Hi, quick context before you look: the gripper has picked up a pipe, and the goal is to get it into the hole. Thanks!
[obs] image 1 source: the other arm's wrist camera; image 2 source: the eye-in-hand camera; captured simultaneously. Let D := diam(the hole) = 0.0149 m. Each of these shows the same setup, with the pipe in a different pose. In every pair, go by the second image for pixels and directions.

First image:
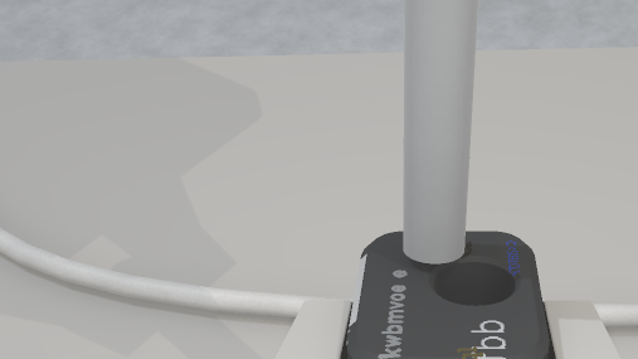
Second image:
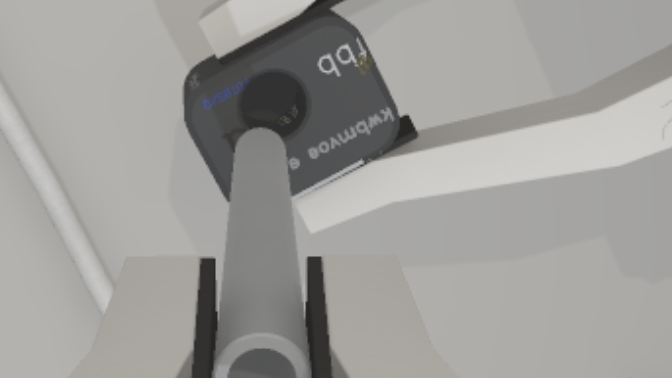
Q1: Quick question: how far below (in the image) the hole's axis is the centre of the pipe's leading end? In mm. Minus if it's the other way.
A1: +10.1
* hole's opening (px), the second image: [274, 106]
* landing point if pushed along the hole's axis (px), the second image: [259, 151]

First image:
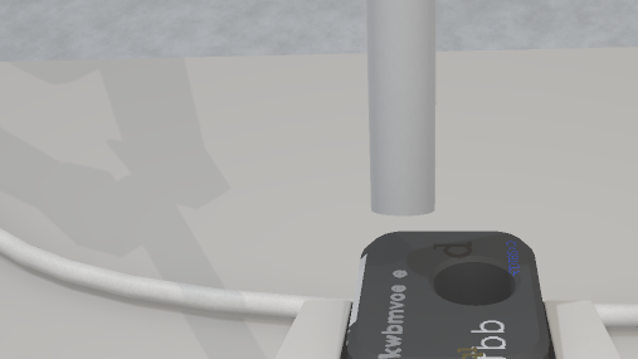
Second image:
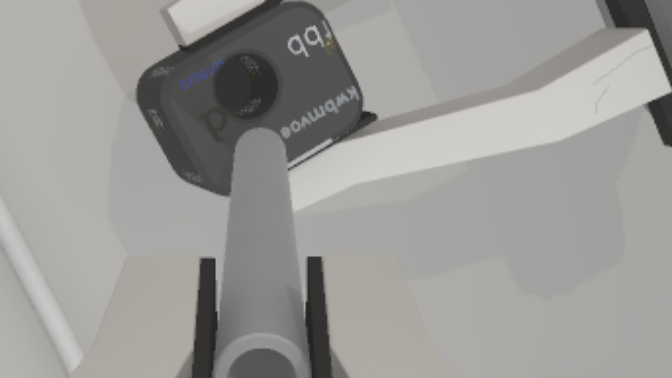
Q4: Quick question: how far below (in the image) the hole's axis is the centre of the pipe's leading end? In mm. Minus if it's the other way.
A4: +14.5
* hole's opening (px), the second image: [247, 86]
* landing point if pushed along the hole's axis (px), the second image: [248, 150]
